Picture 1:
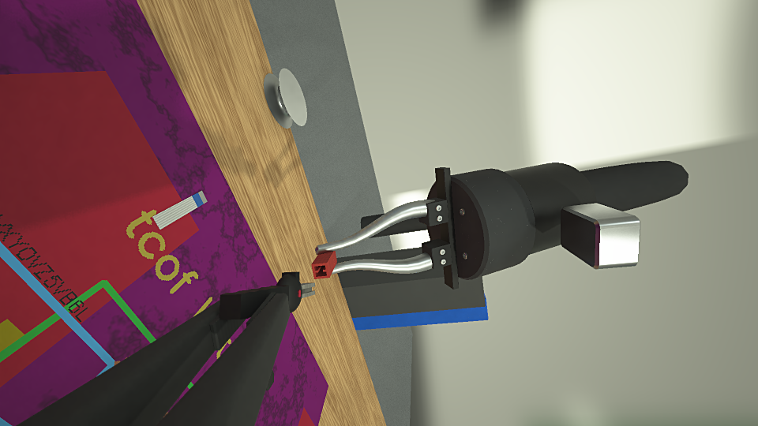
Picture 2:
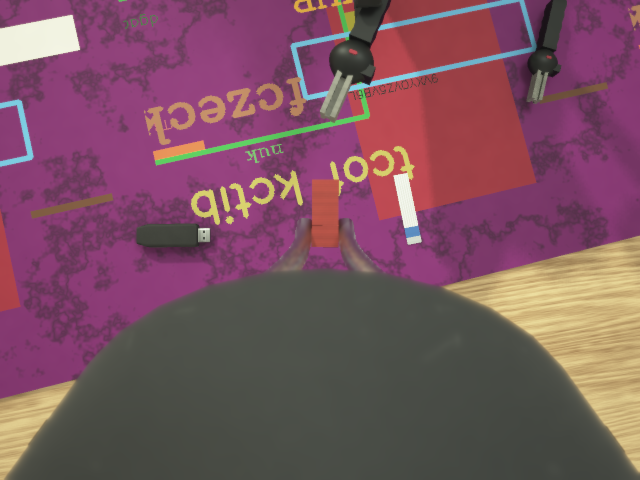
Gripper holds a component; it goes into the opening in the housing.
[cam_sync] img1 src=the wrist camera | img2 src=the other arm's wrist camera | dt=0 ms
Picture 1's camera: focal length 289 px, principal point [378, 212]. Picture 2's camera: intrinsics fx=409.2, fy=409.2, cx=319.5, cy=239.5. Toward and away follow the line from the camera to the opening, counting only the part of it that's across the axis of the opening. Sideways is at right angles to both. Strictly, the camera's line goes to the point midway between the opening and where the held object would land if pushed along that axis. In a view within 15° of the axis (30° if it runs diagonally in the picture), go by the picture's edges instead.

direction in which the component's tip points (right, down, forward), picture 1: [0.19, 0.16, 0.97]
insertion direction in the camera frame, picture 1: [0.04, -0.23, 0.97]
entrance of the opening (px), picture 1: [320, 271]
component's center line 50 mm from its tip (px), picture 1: [254, 301]
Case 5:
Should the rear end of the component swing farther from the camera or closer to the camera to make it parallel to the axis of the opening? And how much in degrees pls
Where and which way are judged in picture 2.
closer, 6°
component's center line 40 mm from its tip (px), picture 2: [367, 24]
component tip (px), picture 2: [327, 117]
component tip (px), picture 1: [310, 288]
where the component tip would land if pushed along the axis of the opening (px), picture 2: [326, 180]
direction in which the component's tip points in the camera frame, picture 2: [-0.39, 0.92, -0.05]
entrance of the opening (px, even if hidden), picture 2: [325, 180]
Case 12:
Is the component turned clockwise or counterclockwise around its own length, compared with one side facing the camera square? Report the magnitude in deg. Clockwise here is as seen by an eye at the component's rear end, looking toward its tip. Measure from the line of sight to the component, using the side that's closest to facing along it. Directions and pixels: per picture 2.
Can't tell exactly from this view: somewhere between 23° clockwise and 6° counterclockwise. I'd look again from closer, or from another side.
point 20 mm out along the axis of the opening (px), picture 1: [311, 286]
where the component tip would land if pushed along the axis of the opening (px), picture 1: [320, 270]
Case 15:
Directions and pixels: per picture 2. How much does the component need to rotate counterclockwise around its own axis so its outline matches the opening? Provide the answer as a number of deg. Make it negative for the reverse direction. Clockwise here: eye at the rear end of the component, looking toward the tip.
2
